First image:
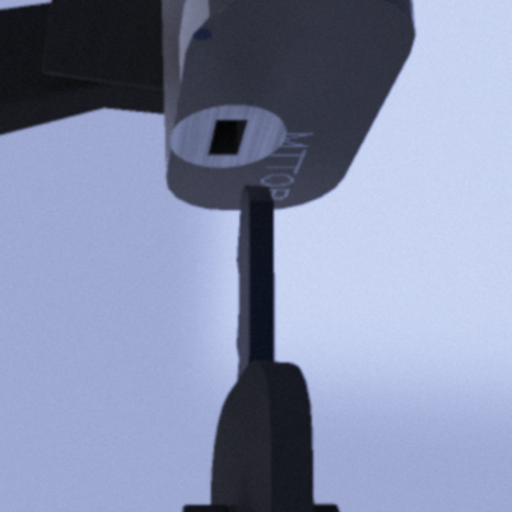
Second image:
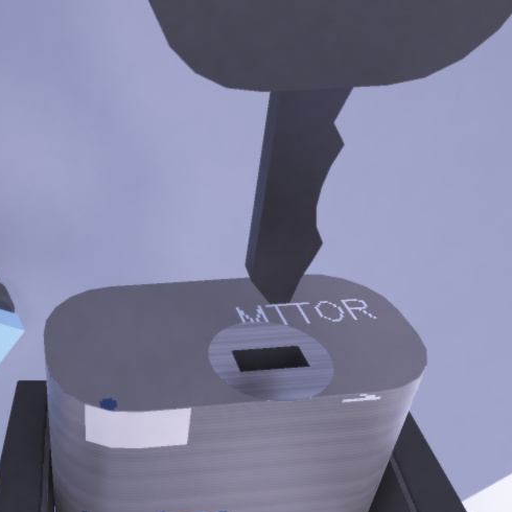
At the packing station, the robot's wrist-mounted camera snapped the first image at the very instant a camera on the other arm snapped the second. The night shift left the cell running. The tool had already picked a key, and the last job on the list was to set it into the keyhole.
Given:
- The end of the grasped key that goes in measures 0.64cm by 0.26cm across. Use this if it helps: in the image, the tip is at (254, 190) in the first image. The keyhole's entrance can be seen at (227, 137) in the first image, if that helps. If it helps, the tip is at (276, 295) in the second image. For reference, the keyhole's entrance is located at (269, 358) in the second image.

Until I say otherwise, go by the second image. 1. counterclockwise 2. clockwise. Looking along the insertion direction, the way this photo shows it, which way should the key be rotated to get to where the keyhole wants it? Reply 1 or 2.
1
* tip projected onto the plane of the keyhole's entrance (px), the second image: (267, 341)
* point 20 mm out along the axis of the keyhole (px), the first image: (234, 313)
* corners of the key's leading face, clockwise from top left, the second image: (263, 288), (282, 287), (289, 303), (270, 304)
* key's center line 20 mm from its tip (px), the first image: (254, 367)
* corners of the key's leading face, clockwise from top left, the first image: (244, 184), (268, 186), (264, 195), (240, 194)
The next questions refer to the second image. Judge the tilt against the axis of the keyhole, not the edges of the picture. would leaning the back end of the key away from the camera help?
yes
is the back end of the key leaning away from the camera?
no
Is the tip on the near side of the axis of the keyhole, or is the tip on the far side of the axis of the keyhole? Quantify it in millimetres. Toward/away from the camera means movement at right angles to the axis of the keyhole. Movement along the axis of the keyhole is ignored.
3 mm to the far side
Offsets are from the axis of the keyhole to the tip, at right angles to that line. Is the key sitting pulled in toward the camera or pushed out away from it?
Pushed out away from the camera, 3 mm.
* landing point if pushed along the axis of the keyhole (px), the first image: (252, 140)
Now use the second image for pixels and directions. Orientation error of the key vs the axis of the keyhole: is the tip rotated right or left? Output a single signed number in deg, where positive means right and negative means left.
0.4
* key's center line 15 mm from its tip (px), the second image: (302, 157)
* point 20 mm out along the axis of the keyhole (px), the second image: (307, 176)
